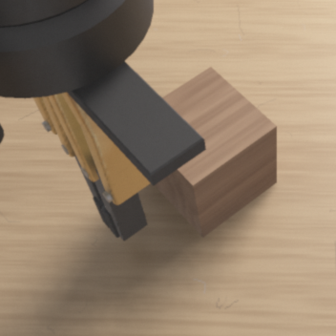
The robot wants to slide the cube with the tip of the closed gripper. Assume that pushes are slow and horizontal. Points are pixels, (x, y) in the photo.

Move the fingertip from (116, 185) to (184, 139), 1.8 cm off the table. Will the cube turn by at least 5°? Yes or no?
Yes
